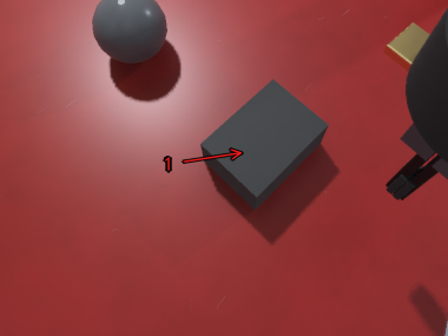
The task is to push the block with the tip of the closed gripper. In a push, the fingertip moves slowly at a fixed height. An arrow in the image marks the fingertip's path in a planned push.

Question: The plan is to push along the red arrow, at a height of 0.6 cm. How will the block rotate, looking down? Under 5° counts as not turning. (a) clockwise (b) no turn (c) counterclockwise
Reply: b
